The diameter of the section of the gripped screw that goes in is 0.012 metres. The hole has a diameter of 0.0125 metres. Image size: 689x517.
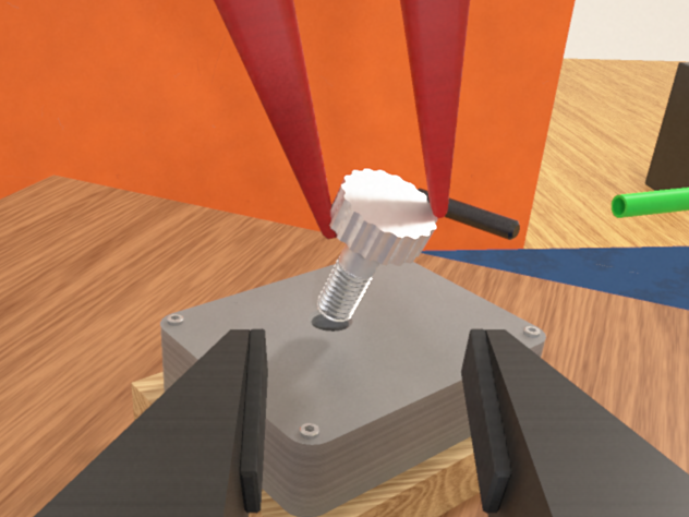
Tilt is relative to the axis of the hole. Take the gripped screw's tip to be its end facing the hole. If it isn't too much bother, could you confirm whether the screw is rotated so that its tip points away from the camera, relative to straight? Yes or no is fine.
Yes
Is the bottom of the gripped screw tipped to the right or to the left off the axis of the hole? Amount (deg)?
18 degrees left
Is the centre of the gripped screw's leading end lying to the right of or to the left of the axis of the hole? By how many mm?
0.7 mm right
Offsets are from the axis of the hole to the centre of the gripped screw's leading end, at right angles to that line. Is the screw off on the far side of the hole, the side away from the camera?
No
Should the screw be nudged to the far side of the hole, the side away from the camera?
Yes
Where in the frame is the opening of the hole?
[330, 319]
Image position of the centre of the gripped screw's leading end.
[333, 308]
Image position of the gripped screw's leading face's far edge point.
[335, 297]
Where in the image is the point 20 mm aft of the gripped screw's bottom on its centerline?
[357, 263]
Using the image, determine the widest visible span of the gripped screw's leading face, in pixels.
37
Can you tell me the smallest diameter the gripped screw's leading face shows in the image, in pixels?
24
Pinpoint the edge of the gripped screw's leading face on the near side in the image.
[331, 321]
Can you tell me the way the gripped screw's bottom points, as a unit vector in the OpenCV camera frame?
[-0.35, 0.65, 0.68]
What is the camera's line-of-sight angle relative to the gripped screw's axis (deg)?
50
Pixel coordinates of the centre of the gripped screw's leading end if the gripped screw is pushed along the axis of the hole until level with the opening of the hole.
[331, 333]
